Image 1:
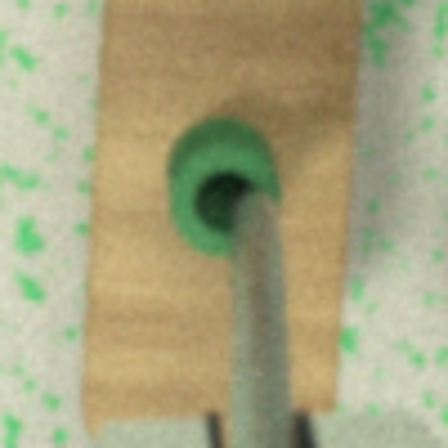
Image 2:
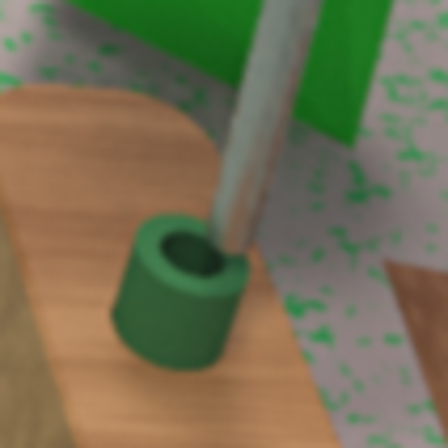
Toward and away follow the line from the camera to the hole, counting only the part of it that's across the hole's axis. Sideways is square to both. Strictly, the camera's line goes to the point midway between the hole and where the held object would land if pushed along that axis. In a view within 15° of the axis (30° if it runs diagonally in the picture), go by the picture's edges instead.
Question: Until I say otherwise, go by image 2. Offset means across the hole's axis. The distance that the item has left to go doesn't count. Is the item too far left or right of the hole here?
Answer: right
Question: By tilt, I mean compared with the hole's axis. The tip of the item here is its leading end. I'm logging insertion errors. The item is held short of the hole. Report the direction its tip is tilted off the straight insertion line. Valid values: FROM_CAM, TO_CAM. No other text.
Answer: FROM_CAM
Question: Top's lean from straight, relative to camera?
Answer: 3° toward the camera.
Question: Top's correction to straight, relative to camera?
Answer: 3° away from the camera.
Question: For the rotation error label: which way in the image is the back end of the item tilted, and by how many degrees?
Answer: Left, 2°
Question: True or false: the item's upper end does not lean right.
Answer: true
